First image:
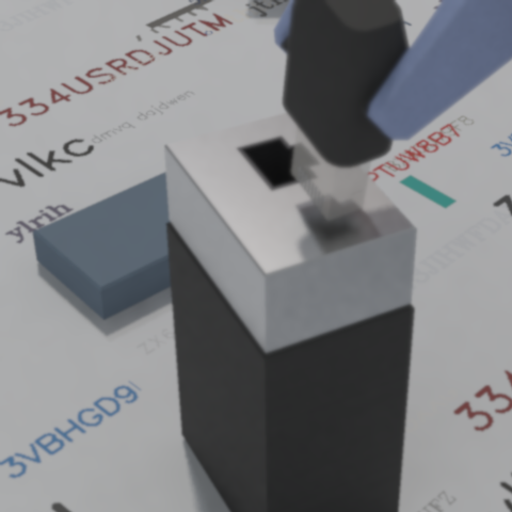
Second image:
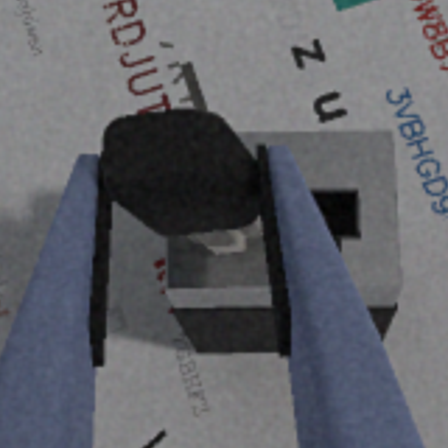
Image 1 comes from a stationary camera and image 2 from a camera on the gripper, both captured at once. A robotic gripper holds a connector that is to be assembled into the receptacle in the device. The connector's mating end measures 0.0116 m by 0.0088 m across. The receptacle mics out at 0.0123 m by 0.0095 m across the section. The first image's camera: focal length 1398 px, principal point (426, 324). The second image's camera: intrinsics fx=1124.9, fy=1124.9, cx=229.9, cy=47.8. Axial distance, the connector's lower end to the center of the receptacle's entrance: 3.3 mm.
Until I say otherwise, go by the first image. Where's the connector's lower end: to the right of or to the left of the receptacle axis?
Right
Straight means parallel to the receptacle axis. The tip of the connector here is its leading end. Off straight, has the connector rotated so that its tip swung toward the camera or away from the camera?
Away from the camera
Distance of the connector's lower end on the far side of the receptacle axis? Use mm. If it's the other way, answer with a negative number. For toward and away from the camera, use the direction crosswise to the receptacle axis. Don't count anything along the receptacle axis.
-12
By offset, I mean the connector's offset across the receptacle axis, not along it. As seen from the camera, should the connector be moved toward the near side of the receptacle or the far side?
far
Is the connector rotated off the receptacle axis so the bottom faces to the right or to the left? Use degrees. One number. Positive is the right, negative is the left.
-5
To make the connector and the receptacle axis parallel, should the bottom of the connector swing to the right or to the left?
Right
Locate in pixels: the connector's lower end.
(326, 191)
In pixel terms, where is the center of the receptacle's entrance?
(276, 162)
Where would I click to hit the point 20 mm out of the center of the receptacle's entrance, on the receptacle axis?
(276, 60)
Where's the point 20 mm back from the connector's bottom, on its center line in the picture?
(339, 101)
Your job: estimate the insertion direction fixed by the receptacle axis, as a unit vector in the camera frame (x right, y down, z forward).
[-0.07, 0.74, 0.67]
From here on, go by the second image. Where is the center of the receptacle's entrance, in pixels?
(318, 214)
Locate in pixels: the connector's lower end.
(229, 220)
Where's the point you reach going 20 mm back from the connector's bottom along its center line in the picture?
(195, 186)
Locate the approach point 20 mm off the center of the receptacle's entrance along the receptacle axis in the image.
(320, 181)
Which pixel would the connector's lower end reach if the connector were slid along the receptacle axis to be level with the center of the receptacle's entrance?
(230, 225)
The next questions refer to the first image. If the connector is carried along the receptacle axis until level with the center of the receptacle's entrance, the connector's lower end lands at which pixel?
(326, 207)
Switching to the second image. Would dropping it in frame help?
No
